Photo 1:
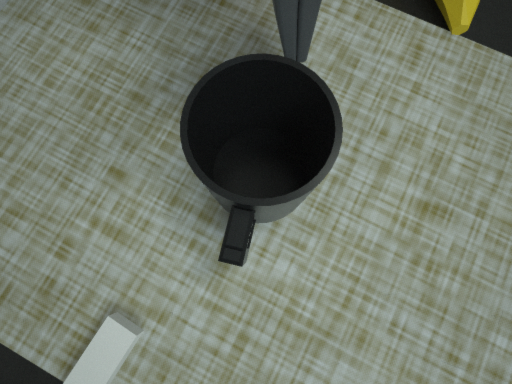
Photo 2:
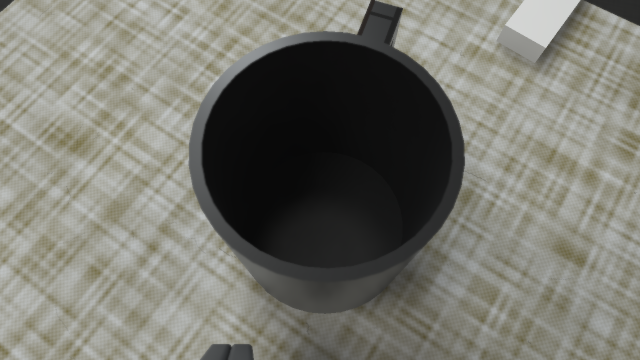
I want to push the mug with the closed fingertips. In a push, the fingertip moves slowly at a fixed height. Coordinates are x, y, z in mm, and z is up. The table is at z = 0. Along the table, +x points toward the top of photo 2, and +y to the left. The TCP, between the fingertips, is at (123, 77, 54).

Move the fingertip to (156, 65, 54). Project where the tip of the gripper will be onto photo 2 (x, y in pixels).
(277, 245)

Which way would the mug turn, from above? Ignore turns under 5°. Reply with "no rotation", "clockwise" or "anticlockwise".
no rotation
